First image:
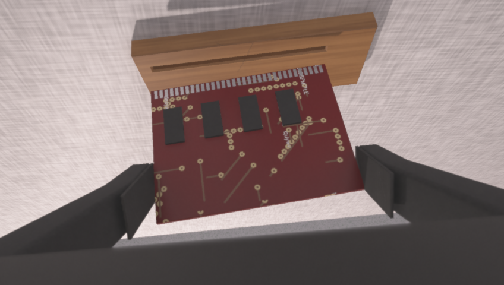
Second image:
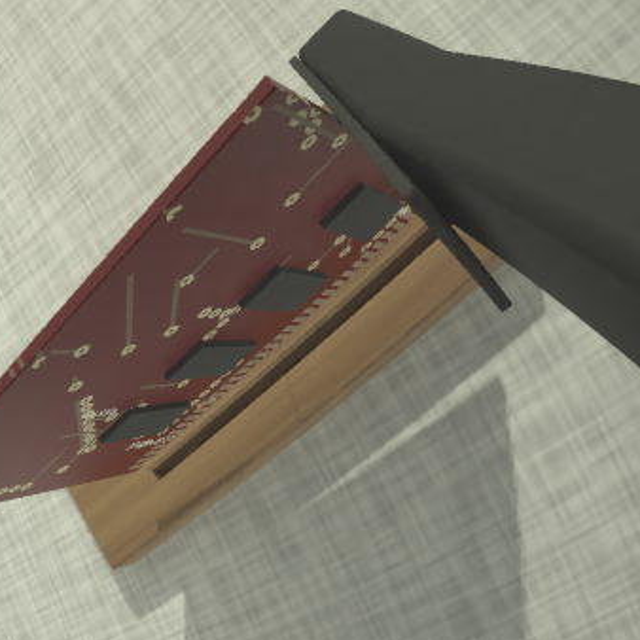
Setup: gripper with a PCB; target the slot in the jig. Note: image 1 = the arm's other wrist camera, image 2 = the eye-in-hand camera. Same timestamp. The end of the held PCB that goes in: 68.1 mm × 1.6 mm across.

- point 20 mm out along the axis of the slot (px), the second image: (236, 351)
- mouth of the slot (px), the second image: (295, 355)
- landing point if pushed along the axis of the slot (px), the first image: (236, 61)
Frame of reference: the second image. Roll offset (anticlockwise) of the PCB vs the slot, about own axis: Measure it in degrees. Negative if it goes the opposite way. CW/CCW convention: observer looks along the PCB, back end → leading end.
0.0
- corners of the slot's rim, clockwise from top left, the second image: (152, 468), (447, 208), (457, 219), (159, 479)
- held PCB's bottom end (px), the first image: (238, 78)
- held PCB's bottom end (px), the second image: (274, 341)
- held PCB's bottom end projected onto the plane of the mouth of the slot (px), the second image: (296, 343)
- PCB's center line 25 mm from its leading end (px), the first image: (248, 133)
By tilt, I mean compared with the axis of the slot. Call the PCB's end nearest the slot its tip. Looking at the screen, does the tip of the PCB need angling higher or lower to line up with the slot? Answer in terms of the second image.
Lower
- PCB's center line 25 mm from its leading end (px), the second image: (185, 343)
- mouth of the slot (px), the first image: (239, 59)
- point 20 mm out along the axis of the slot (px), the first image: (245, 101)
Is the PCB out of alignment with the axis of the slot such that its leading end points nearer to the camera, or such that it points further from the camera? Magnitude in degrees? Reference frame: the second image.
nearer, 0.7 degrees
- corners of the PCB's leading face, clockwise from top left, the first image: (153, 90), (321, 64), (320, 66), (155, 92)
